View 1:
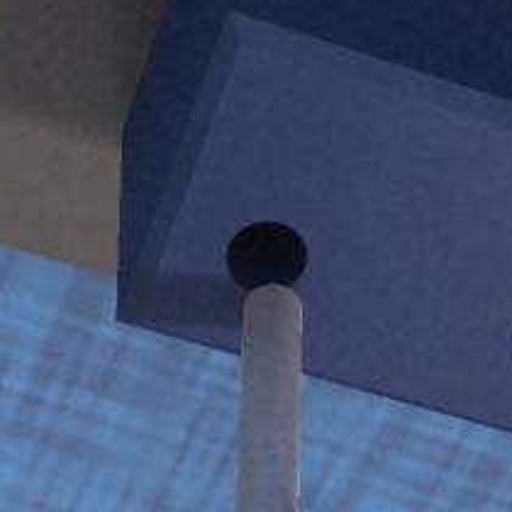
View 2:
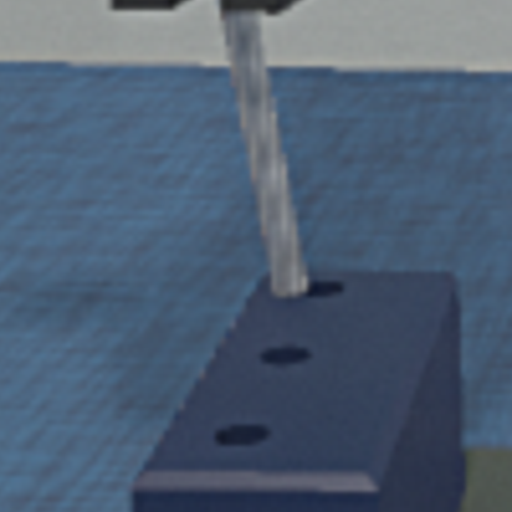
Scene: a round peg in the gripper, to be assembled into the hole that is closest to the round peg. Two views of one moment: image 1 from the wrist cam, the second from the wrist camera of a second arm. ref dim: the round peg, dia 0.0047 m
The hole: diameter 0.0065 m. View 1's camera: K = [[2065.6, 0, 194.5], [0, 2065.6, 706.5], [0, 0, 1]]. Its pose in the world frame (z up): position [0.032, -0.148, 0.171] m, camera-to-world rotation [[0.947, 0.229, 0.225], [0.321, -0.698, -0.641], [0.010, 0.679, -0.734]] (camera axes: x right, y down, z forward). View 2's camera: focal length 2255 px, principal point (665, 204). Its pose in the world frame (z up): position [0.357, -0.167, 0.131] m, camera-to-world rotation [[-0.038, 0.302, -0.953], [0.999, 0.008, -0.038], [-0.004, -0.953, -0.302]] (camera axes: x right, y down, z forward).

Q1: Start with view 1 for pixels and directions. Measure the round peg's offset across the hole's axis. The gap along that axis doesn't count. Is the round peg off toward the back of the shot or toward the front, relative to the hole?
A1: Toward the back

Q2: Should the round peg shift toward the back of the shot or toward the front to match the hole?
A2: Toward the front

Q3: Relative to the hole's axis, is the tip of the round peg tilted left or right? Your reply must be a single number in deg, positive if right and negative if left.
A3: +3.9

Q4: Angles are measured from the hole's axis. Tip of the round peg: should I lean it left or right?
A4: Left.

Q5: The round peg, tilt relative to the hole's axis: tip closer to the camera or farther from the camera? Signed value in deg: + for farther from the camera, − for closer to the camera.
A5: -6.3

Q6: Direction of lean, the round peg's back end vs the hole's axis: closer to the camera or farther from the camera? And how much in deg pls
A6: Farther, 6.3 degrees
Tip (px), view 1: (273, 307)
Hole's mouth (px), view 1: (266, 257)
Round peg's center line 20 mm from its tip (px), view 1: (266, 477)
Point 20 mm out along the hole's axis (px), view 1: (276, 401)
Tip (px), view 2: (290, 290)
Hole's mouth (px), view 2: (321, 288)
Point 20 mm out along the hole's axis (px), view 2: (314, 149)
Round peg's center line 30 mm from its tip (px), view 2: (250, 78)
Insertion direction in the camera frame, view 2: [0.00, 0.95, 0.30]
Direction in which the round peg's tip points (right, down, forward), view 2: [0.13, 0.95, 0.28]
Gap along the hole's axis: 0.5 mm
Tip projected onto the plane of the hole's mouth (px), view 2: (290, 293)
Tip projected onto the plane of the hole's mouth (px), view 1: (272, 304)
